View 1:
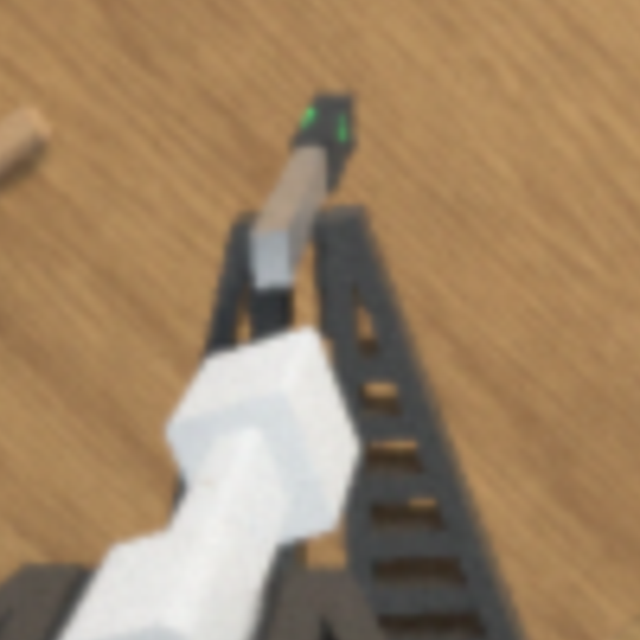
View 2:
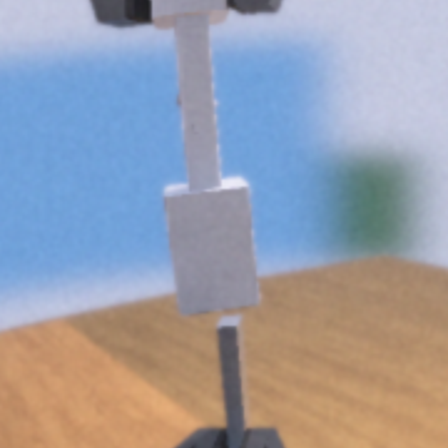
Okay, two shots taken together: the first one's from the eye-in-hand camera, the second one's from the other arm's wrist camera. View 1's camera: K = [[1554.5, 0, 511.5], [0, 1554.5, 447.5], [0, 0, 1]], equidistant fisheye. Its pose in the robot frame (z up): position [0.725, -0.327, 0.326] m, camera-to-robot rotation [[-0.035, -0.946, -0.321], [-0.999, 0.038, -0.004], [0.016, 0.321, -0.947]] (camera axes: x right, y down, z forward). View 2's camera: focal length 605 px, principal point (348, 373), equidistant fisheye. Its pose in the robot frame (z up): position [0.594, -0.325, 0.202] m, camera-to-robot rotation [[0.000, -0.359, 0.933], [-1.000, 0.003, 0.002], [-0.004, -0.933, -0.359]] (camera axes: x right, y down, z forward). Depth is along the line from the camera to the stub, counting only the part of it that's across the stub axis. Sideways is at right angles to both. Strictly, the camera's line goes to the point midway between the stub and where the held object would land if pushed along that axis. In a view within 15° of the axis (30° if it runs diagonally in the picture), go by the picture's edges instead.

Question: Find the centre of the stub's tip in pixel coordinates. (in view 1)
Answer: (270, 259)
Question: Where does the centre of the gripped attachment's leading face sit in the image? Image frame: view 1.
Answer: (282, 406)
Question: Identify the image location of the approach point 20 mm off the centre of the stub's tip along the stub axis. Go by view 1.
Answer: (242, 321)
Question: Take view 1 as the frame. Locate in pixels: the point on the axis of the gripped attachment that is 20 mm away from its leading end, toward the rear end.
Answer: (244, 491)
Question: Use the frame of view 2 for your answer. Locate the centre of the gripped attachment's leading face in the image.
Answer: (217, 297)
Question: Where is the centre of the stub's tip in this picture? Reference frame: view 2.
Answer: (229, 320)
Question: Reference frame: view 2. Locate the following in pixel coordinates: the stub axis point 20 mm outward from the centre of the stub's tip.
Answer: (222, 207)
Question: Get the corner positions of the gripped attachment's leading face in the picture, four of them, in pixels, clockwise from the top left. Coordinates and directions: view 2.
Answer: (179, 291), (250, 280), (261, 305), (179, 317)
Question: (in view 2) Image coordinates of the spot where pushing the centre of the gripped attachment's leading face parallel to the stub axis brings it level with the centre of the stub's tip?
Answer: (221, 348)
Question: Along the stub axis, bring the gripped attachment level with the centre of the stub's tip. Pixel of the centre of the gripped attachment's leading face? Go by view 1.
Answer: (291, 377)
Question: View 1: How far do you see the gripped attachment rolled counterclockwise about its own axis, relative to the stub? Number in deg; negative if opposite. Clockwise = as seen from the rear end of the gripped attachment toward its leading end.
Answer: 15.3
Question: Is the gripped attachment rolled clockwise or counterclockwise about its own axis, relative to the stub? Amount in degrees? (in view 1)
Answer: 15.3° counterclockwise
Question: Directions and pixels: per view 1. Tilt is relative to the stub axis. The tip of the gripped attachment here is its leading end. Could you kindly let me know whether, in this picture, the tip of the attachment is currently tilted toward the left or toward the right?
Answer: The tip is tilted toward the right.
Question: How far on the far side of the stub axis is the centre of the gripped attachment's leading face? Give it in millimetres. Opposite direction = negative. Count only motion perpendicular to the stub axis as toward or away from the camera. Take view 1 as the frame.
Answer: 11.1
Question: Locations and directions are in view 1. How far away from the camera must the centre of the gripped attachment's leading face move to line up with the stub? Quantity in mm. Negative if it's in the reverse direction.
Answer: -11.1
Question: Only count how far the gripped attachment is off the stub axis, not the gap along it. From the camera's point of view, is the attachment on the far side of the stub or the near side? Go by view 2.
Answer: The near side
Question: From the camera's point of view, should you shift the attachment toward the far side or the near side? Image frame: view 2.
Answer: The far side
